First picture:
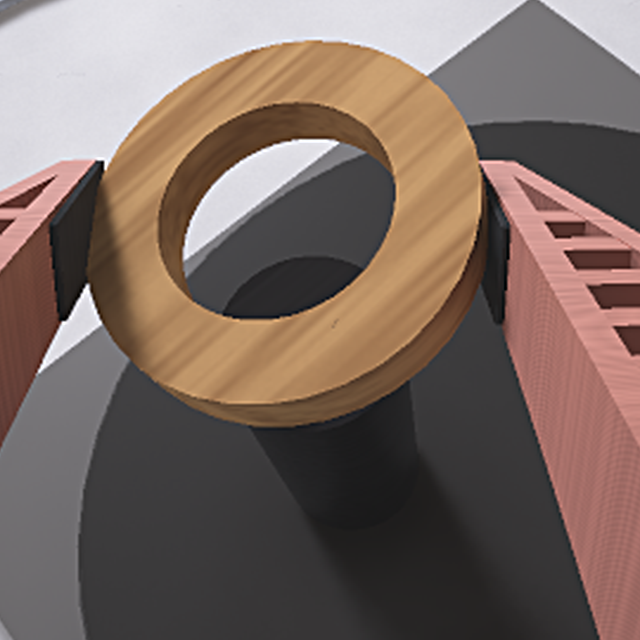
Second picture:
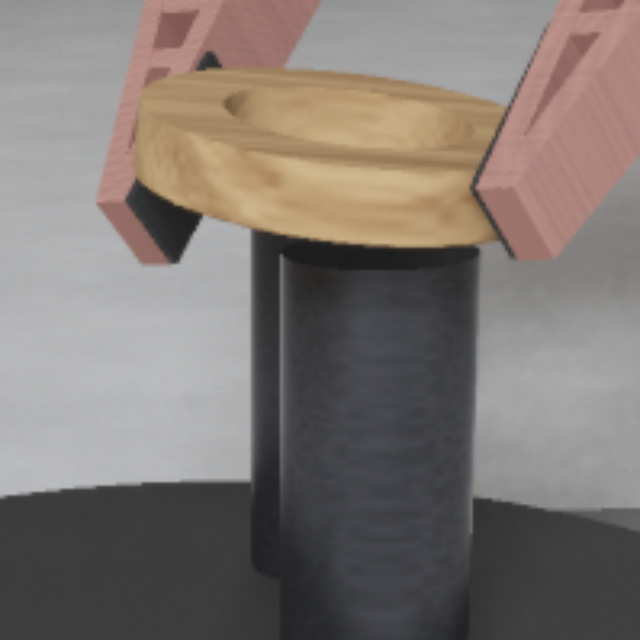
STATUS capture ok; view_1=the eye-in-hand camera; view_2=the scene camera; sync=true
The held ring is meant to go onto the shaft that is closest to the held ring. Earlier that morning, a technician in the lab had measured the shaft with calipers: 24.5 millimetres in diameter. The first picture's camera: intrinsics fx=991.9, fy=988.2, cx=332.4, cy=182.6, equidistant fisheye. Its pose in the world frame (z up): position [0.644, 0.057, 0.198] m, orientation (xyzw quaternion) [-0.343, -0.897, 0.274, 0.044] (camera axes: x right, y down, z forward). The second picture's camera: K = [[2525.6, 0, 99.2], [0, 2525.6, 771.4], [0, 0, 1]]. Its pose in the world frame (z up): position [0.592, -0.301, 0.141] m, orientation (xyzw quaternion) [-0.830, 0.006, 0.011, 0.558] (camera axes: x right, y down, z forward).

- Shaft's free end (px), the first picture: [308, 340]
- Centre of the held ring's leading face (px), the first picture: [293, 238]
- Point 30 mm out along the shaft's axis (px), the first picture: [269, 227]
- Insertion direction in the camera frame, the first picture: [0.11, 0.52, 0.85]
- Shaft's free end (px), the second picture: [380, 251]
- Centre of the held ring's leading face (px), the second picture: [338, 188]
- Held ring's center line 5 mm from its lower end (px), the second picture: [344, 145]
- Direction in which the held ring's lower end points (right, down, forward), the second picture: [-0.09, 0.88, 0.46]
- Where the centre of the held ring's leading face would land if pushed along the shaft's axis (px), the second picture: [338, 265]
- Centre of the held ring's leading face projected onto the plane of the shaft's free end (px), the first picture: [303, 270]
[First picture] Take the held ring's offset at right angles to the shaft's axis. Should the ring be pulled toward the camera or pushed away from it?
pulled
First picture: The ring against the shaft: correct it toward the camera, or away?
toward the camera
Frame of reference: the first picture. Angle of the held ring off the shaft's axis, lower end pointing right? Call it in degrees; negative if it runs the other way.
8.0
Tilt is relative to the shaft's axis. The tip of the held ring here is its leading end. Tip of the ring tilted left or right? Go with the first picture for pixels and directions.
Right
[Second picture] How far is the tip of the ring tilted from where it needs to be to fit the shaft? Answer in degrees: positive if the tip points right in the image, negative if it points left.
-7.0°
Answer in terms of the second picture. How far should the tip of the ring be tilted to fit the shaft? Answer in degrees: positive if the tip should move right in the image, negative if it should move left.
+7.0°
